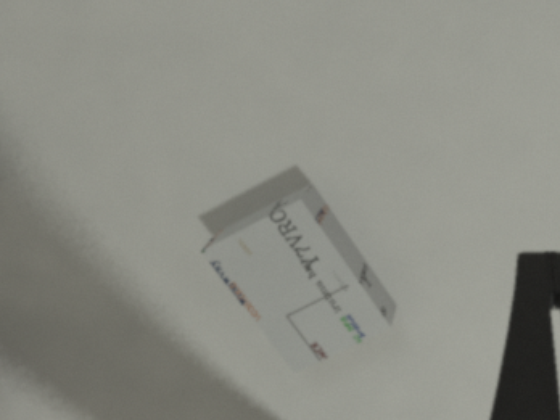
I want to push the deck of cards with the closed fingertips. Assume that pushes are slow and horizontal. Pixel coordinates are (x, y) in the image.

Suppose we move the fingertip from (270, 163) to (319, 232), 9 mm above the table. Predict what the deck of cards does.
It slides, and turns clockwise by about 20° (seen from above).

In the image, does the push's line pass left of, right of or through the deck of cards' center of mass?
Right of it

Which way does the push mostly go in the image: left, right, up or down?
down
